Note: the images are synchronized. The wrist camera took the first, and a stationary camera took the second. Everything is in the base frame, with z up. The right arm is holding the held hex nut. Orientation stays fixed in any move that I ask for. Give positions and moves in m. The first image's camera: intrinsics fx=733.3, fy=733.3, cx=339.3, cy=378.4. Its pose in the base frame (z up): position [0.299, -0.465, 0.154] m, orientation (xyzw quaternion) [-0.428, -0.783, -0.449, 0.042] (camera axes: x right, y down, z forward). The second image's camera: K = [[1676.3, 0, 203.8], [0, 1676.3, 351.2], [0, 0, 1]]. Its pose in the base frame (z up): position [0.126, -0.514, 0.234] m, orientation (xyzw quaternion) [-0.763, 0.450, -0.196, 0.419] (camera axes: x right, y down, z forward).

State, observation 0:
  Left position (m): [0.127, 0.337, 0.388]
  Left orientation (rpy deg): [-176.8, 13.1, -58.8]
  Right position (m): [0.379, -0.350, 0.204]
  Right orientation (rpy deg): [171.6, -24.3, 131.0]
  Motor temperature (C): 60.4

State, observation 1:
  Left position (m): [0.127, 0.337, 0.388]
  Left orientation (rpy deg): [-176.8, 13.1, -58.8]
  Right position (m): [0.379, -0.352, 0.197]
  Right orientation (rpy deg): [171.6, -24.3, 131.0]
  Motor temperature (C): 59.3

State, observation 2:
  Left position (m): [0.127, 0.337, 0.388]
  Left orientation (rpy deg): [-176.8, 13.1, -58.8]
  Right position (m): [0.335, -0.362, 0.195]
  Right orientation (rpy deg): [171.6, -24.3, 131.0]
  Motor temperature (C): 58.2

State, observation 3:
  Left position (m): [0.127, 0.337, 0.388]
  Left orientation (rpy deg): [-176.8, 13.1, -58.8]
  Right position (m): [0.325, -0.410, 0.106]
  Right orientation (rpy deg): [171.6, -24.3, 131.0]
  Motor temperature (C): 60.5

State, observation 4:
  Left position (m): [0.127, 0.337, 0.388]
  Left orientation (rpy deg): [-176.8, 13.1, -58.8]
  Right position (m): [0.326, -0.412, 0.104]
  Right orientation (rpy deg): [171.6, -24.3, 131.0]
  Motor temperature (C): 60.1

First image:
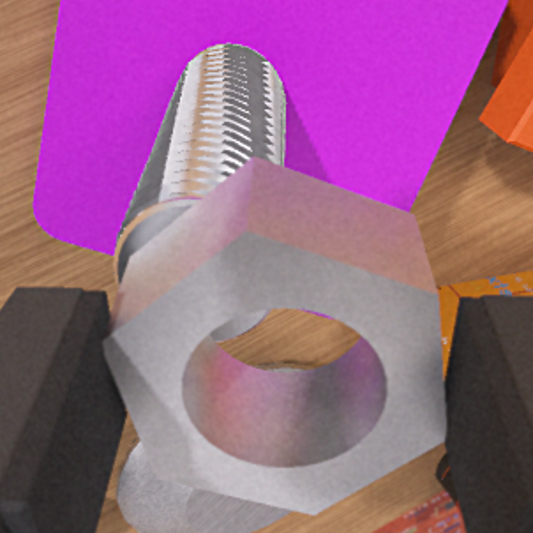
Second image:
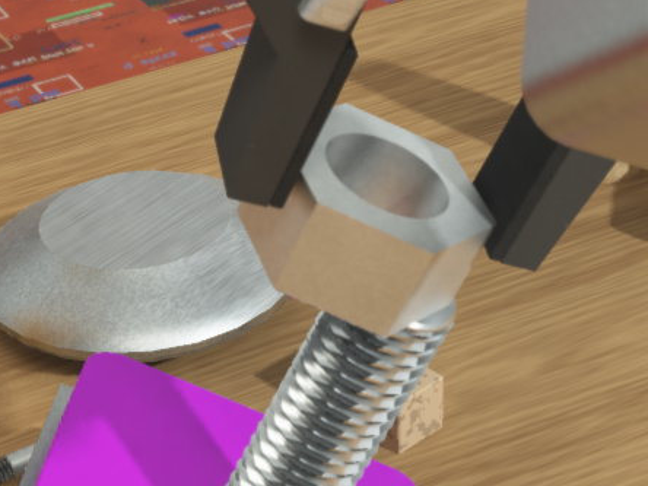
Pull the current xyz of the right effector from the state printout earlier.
[0.326, -0.412, 0.104]

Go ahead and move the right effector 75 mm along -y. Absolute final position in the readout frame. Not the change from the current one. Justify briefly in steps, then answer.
Now at [0.326, -0.412, 0.104]
Move by [0.000, -0.075, 0.000]
x: 0.326 + 0.000 = 0.326
y: -0.412 - 0.075 = -0.487
z: 0.104 + 0.000 = 0.104
Answer: [0.326, -0.487, 0.104]

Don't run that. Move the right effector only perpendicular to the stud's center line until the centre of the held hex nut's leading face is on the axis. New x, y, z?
[0.330, -0.421, 0.099]

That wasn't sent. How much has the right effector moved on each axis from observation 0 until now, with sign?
[-0.053, -0.062, -0.100]
